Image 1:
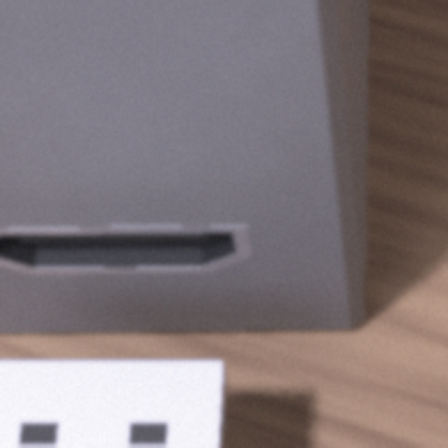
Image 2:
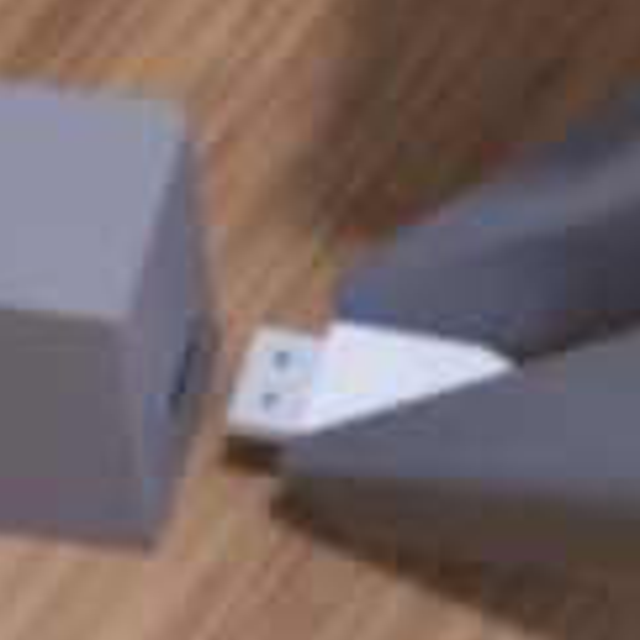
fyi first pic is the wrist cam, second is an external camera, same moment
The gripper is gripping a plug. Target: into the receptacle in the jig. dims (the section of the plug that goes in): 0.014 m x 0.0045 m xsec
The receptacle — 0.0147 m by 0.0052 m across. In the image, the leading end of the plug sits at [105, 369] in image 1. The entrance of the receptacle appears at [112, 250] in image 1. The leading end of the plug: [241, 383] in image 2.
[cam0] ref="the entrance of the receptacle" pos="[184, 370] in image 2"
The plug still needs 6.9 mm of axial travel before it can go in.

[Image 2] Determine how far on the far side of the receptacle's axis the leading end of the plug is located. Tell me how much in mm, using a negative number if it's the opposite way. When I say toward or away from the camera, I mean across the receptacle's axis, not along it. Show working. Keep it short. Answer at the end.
Image 2: tip at [241, 383], receptacle at [184, 370]
Image 1: tip at [105, 369], receptacle at [112, 250]
Let g be the gap along the axis, d the offset away from image 2's camera, and s the offset downward in image 2
s ≈ 0.7 mm
In image 2 it looks 6.9 mm out along the axis: 0.98 g + 0.22 d = 6.9
In image 1 it looks 0.2 mm across the axis (right is positive): 0.7 d - 0.71 s = 0.2
Solving: g = 6.8 mm, d = 1.0 mm
So: 1.0
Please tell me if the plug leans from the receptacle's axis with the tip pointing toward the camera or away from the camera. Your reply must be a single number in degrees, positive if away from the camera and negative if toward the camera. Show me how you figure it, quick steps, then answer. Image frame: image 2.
If it were straight, the plug would be seen about 78° from end-on
It's seen about 80° from end-on
Its rear end leans 80 - 78 = 2° away from the camera, so its tip points toward the camera
So: -2
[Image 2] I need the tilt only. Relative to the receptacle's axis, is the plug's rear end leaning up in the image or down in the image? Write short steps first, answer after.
Tip at [241, 383]
10 mm back along its center line: [323, 398]
If it were straight, that would be at [323, 395]
The difference has a component of 3.1 px down in the image
At about 8.35 px/mm, that's 3.1 / 8.35 = 0.4 mm
Its rear end leans asin(0.4 / 10) = 2° that way, so its tip points up in the image
So: down
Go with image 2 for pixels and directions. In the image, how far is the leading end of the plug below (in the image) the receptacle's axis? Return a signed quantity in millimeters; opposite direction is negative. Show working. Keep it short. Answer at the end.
Tip at [241, 383], receptacle at [184, 370]
Gap along the axis ≈ 6.9 mm
Pushed straight in, it lands at [185, 376]
Its miss has a component of 5.7 px down in the image
Scale that way ≈ 8.33 px/mm
Offset = 5.7 / 8.33 = 0.7 mm
So: 0.7
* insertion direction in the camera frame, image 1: [-0.01, -0.82, 0.57]
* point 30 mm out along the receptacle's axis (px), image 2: [430, 404]
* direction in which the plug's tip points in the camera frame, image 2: [-0.98, -0.17, 0.09]
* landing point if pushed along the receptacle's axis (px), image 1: [114, 257]
